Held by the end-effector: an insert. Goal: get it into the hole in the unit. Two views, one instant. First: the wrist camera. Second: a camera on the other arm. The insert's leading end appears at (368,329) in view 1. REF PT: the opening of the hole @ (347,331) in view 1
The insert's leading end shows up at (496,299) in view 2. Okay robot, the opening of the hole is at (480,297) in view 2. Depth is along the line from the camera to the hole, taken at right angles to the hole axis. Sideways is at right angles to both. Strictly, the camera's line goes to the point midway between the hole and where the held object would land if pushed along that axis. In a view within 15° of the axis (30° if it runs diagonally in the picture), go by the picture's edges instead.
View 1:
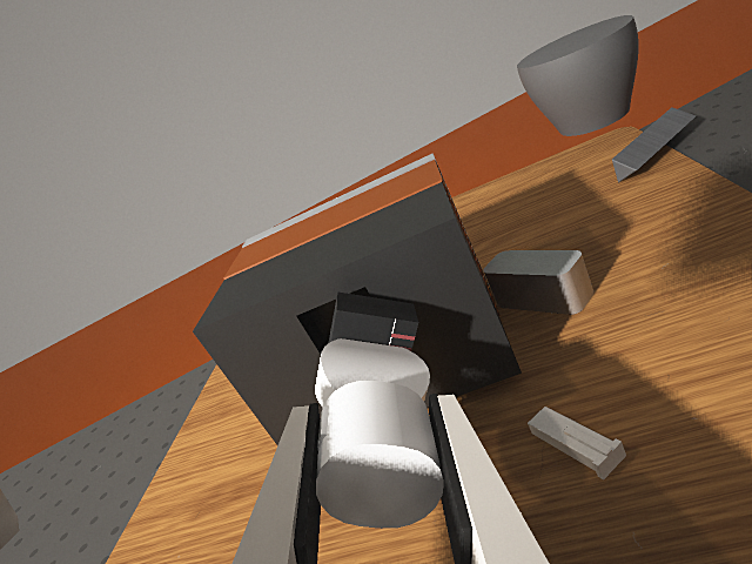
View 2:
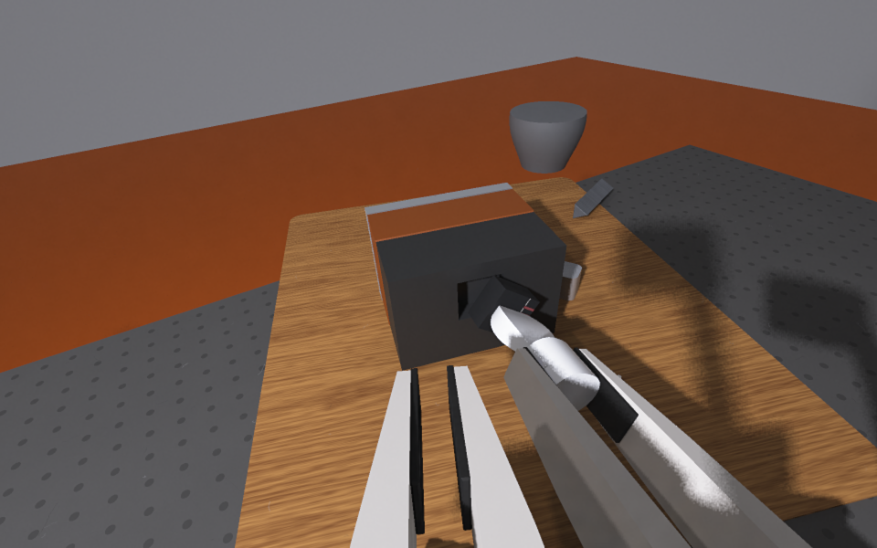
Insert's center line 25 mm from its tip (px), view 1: (371,369)
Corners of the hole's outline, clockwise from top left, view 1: (296,315), (365,286), (398,346), (331,372)
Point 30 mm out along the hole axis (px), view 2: (500,333)
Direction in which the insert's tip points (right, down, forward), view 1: [-0.05, -0.39, 0.92]
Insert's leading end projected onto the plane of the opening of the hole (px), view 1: (368,324)
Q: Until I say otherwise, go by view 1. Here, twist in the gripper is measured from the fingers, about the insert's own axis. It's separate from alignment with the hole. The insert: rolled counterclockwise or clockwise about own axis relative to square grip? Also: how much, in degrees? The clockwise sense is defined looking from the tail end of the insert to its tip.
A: 14.4° clockwise
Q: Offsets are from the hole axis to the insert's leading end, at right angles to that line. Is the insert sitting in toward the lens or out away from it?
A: in
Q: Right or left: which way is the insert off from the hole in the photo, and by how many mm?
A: Right, 7.2 mm
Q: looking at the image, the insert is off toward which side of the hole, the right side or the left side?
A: the right side
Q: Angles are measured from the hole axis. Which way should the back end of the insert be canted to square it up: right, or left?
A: It should be canted left.
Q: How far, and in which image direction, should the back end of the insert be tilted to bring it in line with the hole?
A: 3.1° to the left
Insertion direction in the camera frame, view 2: [-0.26, -0.56, 0.79]
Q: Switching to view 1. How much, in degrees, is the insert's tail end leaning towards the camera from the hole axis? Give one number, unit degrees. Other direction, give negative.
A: +3.9
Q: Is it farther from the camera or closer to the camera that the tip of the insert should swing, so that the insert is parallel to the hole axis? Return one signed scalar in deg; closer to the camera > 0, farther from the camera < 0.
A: +3.9
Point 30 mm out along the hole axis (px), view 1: (342,384)
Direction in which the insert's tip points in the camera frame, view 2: [-0.34, -0.51, 0.79]
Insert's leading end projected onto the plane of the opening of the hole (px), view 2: (494,294)
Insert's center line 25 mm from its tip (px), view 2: (518,326)
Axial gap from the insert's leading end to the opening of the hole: 3.9 mm
